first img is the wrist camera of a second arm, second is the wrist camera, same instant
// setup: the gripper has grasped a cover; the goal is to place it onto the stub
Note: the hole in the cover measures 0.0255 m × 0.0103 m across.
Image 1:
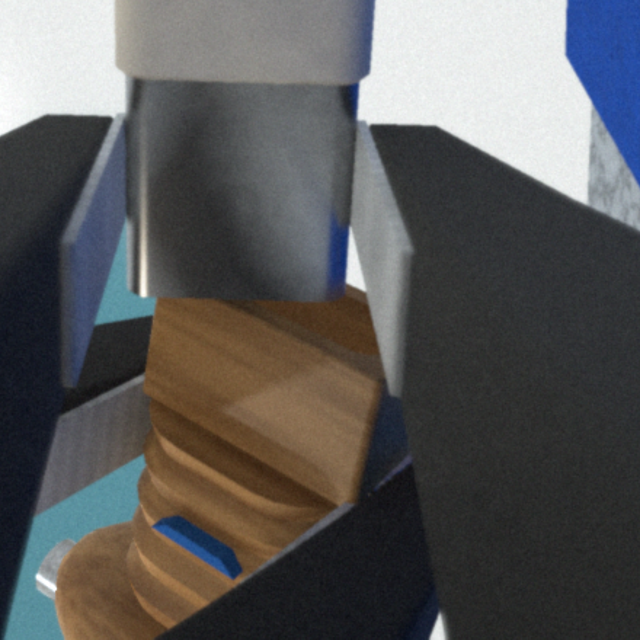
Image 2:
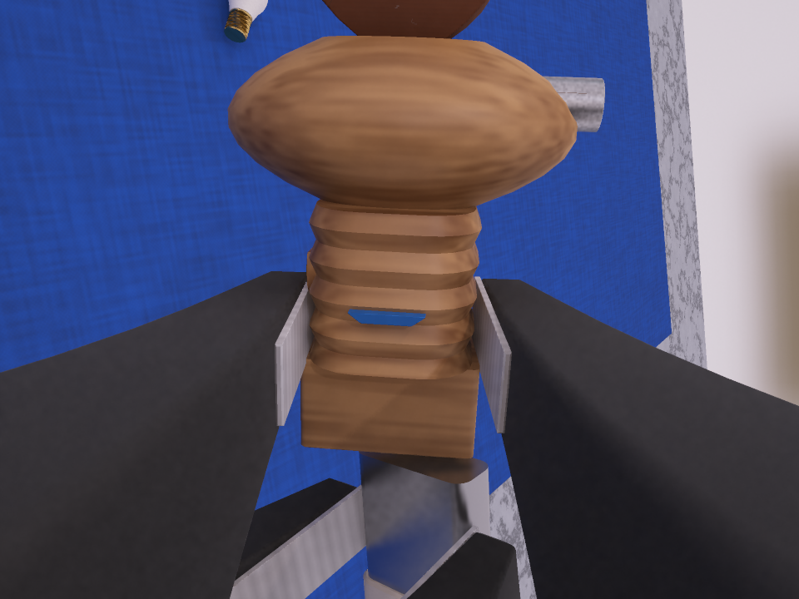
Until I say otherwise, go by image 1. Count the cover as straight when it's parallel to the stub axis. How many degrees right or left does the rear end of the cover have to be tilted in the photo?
7.3° right.
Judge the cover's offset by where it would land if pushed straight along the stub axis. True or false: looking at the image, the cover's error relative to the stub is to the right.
True
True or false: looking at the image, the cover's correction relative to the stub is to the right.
False
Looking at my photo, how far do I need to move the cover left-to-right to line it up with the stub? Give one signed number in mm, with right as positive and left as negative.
-8 mm
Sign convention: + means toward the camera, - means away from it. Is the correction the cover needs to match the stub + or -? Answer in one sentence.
The correction is +.
